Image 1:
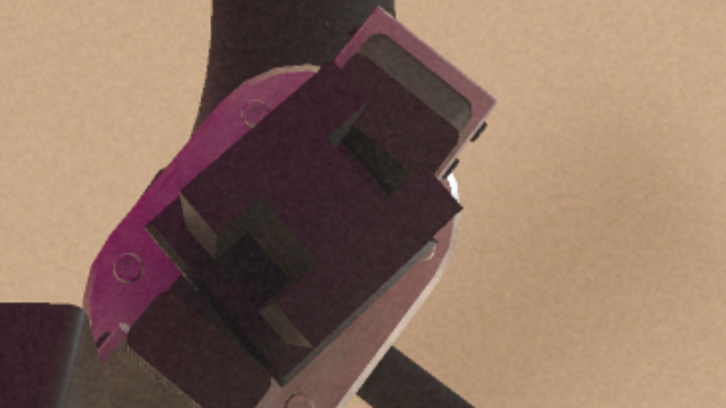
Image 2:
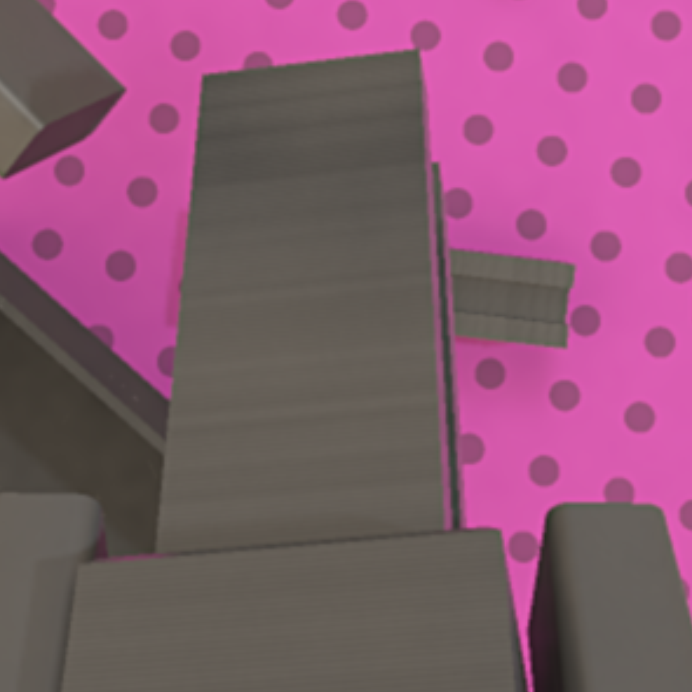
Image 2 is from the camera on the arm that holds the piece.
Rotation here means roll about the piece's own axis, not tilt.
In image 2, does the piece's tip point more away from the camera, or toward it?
Away
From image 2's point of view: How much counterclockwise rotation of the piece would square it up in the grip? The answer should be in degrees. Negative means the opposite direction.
-10
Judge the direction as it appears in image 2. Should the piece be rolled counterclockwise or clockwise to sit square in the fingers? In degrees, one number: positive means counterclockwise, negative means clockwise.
-10
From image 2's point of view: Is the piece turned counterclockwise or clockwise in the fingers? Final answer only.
Counterclockwise
